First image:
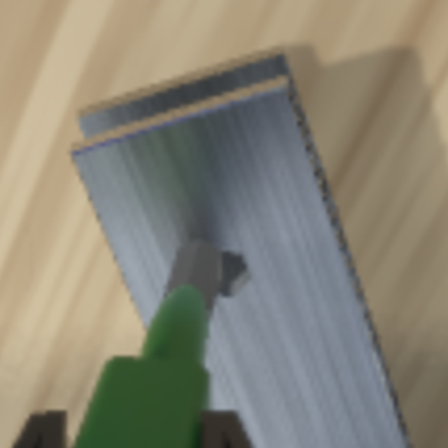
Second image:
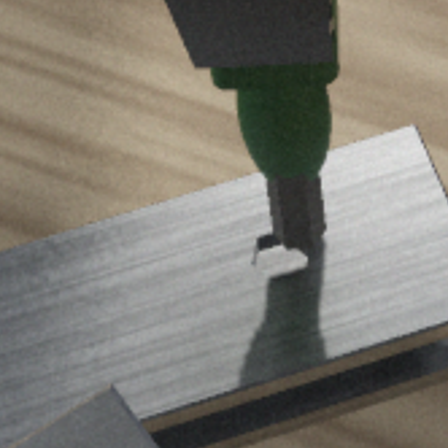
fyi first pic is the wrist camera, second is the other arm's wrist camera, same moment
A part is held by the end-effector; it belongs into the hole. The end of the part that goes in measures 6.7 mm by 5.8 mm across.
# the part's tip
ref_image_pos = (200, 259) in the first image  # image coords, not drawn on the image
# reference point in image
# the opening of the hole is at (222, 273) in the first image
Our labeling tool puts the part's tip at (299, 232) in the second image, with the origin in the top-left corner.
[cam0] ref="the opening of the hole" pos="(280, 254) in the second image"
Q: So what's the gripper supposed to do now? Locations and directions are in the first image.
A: Tilt the part's back end 8 degrees to the right and 3 degrees nearer to the camera, pivoting on its tip. Roll it 19 degrees anticlockwise, as seen from its back end. Move the part 3 mm to the right and 2 mm further from the camera. Then guide it straight in.
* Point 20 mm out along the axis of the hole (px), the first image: (224, 353)
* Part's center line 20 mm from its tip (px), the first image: (176, 344)
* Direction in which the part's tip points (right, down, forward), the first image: [0.14, -0.64, 0.75]
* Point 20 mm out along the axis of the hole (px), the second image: (274, 169)
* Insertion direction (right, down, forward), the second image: [0.04, 0.57, 0.82]
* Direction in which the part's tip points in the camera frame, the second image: [0.09, 0.68, 0.73]
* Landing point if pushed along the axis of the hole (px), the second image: (300, 234)
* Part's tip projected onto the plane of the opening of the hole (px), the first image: (200, 257)
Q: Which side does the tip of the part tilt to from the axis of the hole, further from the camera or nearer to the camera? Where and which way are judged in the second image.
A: Nearer
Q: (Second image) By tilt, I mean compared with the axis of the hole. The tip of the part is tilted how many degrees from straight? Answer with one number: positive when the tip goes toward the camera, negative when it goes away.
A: +8°
